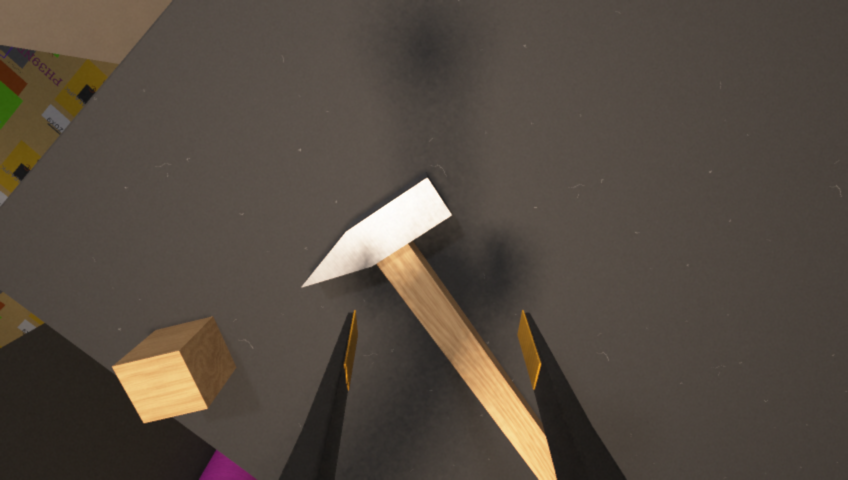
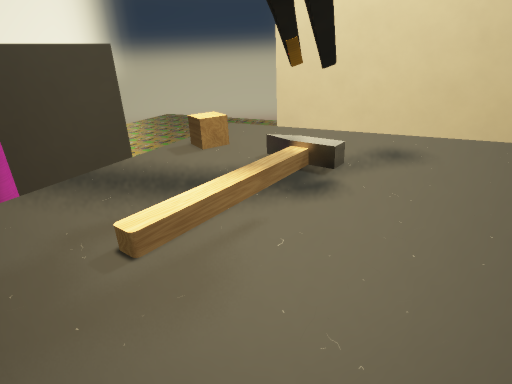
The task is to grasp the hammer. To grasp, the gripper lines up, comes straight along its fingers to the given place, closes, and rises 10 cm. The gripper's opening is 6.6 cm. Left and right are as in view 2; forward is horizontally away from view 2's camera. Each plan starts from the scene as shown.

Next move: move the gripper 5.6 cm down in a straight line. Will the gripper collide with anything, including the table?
No.

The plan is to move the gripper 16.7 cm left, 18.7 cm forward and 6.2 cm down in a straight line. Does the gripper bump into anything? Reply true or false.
false

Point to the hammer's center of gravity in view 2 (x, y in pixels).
[300, 153]

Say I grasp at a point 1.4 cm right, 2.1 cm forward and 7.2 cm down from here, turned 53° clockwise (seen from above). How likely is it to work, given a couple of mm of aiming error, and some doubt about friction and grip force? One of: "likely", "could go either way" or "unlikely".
unlikely

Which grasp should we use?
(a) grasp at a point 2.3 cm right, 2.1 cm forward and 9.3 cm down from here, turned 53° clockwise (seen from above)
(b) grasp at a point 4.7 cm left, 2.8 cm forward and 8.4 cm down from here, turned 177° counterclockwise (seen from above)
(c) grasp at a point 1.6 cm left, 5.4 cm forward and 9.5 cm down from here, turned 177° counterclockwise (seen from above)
(a)

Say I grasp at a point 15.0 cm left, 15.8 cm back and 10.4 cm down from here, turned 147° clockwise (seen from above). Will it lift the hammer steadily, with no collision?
No

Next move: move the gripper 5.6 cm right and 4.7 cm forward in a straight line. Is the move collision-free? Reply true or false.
true

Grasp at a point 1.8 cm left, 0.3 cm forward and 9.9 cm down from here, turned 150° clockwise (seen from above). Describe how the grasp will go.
It's held firmly, and lifts cleanly.

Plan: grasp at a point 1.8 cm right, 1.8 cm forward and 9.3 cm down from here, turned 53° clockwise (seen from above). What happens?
It's held firmly, and lifts cleanly.
